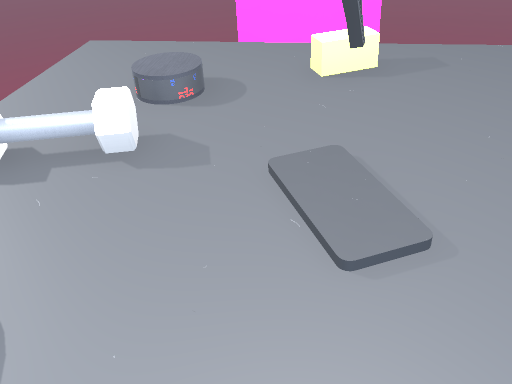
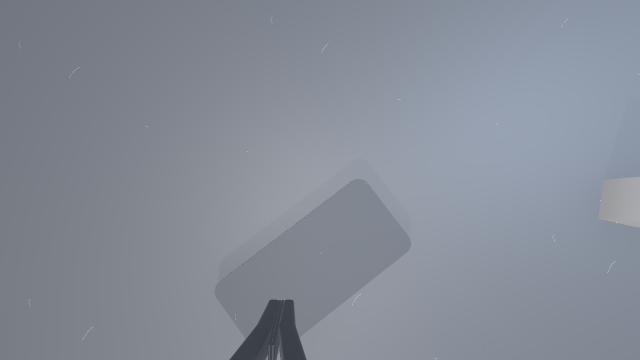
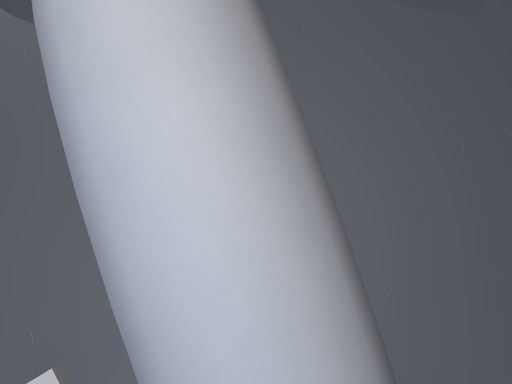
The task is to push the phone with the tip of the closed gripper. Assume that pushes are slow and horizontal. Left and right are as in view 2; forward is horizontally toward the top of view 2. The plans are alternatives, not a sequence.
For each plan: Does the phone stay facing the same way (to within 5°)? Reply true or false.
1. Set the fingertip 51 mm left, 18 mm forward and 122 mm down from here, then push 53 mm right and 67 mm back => false
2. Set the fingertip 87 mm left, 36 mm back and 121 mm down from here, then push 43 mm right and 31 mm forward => false
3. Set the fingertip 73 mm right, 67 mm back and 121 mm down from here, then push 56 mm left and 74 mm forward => false
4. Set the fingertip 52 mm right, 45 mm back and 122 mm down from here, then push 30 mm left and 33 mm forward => true
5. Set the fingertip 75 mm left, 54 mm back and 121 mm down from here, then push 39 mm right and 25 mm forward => true
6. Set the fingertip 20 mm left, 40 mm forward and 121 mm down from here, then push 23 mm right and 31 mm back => true
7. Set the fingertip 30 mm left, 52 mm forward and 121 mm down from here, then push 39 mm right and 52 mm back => true
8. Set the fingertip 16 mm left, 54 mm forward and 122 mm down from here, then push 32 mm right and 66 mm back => true
